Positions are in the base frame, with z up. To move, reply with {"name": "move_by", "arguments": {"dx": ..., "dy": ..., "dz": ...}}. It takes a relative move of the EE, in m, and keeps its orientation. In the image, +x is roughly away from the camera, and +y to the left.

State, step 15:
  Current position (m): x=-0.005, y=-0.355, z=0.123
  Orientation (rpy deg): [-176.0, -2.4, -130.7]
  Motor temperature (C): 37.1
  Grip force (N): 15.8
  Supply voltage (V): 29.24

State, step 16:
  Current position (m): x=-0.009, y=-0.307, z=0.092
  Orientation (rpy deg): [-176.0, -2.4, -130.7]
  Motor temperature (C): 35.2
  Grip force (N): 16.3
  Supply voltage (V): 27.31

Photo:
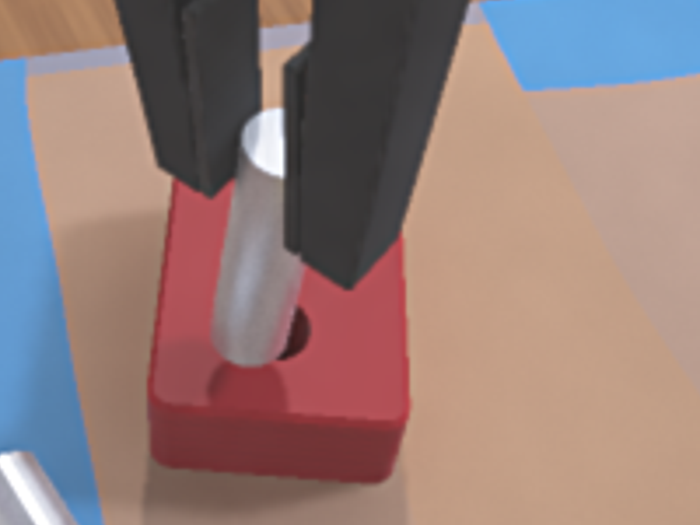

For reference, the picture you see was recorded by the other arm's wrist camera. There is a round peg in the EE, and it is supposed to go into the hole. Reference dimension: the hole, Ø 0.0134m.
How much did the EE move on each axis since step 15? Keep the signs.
x=-0.004, y=0.048, z=-0.031
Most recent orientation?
[-176.0, -2.4, -130.7]
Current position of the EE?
x=-0.009, y=-0.307, z=0.092
